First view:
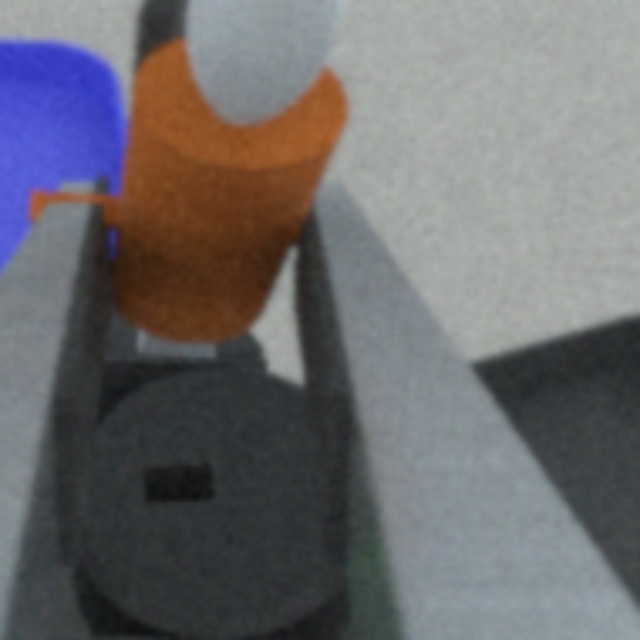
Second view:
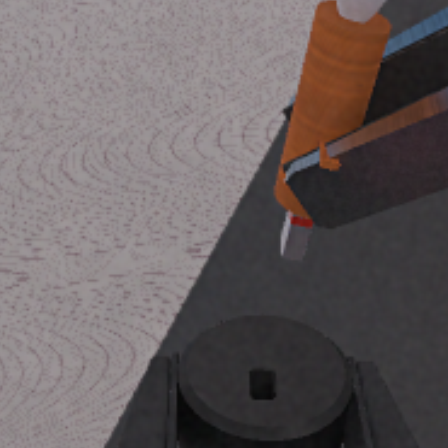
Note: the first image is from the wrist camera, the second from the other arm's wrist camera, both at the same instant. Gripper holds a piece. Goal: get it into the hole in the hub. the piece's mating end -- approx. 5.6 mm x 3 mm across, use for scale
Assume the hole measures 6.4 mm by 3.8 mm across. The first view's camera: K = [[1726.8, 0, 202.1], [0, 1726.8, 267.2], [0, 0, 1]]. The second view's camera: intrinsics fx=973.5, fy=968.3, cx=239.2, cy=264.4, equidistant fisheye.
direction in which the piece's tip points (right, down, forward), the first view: [-0.13, 0.45, 0.88]
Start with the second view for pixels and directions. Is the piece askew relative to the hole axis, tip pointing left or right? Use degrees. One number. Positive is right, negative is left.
-7.8
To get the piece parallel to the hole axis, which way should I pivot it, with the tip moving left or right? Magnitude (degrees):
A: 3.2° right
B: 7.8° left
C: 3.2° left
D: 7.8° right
D
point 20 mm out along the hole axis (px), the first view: (176, 363)
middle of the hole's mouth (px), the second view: (263, 383)
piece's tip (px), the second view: (291, 249)
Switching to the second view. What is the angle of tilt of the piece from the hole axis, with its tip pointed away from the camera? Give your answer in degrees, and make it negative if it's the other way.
-7.6
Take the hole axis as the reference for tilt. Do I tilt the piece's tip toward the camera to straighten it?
No.
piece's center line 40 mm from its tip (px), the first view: (256, 44)
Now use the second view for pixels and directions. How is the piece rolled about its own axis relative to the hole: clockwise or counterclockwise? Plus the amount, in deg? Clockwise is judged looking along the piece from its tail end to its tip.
clockwise, 3.5°
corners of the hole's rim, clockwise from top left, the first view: (142, 465), (212, 461), (215, 498), (143, 502)
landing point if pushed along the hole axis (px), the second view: (276, 384)
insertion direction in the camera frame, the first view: [0.00, 0.58, 0.82]
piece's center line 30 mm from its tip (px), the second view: (345, 48)
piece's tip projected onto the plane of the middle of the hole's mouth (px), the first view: (179, 502)
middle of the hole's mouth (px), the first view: (178, 482)
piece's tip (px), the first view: (176, 338)
